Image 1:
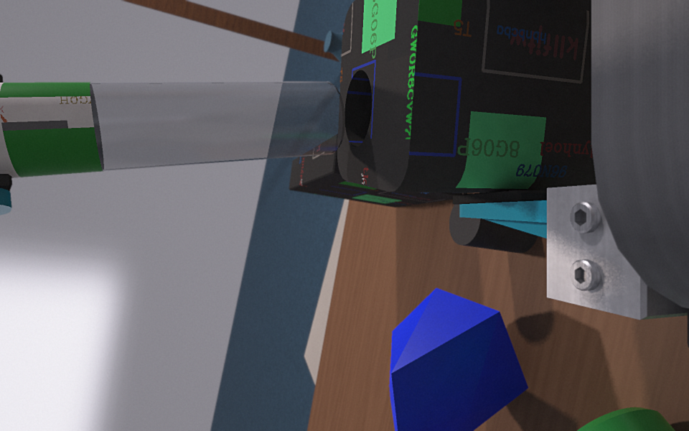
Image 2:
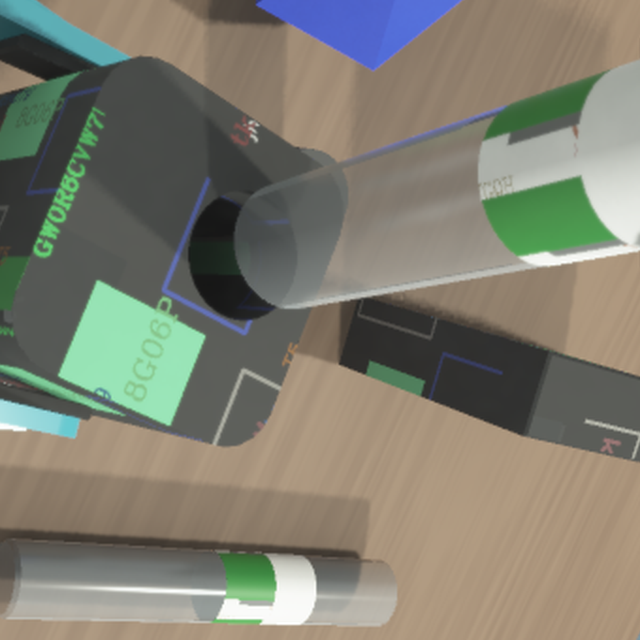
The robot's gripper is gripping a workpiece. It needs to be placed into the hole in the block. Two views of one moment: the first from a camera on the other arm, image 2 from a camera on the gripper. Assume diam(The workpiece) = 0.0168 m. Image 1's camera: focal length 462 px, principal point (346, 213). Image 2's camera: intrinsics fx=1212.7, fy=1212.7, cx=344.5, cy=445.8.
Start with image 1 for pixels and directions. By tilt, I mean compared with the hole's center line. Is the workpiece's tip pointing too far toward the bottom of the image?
No
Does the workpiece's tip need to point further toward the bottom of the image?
Yes
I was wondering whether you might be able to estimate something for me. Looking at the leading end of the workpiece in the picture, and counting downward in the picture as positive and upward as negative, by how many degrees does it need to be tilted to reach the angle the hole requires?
+5°
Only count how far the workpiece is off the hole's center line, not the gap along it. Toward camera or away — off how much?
2.0 mm away from the camera.
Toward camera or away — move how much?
2.0 mm toward the camera.
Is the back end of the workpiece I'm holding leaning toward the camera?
Yes.
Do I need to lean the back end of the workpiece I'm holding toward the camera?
No.
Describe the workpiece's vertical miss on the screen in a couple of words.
Too far down
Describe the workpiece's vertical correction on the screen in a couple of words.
Move it up
